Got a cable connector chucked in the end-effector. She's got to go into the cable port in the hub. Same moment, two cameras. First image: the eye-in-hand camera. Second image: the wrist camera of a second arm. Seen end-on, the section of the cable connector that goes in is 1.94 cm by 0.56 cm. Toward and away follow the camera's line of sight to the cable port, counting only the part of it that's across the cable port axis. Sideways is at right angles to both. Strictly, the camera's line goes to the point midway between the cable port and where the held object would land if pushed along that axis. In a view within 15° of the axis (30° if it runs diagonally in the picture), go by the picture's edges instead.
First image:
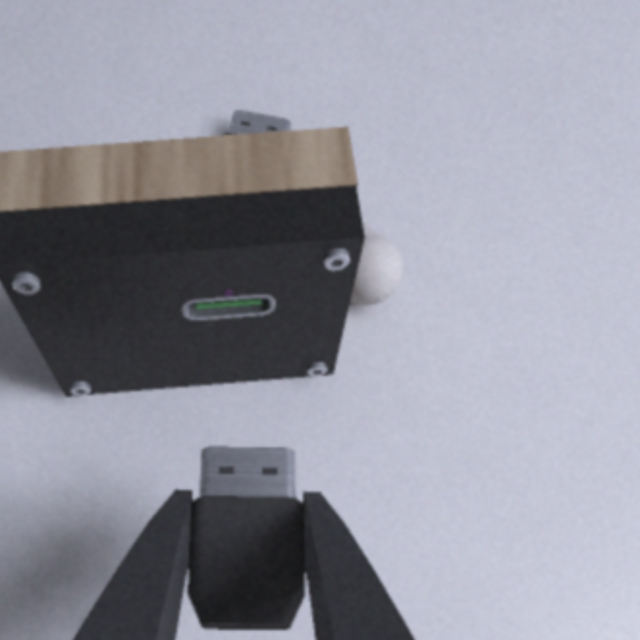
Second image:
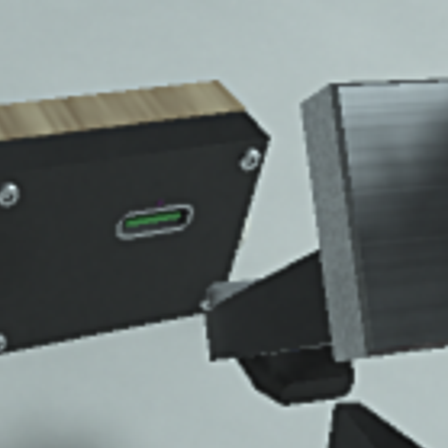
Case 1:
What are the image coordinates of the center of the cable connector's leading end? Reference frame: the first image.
[248, 452]
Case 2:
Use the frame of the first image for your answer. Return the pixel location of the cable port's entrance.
[229, 307]
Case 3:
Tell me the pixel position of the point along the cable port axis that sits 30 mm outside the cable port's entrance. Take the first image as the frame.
[240, 423]
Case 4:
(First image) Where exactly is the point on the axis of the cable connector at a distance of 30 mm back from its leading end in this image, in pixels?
[246, 594]
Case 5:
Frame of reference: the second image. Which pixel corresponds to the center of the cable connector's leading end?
[244, 289]
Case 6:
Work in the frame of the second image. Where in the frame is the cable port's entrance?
[155, 221]
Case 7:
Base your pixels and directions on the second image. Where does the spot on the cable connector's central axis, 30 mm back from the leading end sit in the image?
[303, 372]
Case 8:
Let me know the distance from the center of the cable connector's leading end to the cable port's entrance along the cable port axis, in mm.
41.3 mm
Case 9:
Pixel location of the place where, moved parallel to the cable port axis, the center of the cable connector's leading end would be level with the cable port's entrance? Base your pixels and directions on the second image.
[165, 189]
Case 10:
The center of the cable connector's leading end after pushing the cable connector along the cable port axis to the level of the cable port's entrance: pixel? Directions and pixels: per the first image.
[231, 281]
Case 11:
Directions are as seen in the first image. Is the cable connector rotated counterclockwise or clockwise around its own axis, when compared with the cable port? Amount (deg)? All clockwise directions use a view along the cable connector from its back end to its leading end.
clockwise, 0.9°
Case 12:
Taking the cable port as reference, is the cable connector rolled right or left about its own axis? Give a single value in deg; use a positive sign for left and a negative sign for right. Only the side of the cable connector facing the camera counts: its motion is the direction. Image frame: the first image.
-0.9
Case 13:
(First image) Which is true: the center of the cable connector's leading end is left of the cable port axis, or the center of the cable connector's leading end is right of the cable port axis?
right
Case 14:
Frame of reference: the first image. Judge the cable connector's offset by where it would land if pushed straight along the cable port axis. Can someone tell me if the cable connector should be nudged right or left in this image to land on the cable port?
It should be nudged left.
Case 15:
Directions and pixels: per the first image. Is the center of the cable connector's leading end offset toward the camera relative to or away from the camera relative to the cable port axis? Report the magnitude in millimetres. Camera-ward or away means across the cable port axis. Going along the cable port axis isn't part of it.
toward, 9.8 mm
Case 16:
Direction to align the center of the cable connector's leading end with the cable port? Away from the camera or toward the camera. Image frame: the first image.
away
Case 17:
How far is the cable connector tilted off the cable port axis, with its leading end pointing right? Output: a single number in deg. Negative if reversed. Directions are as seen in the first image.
5.8
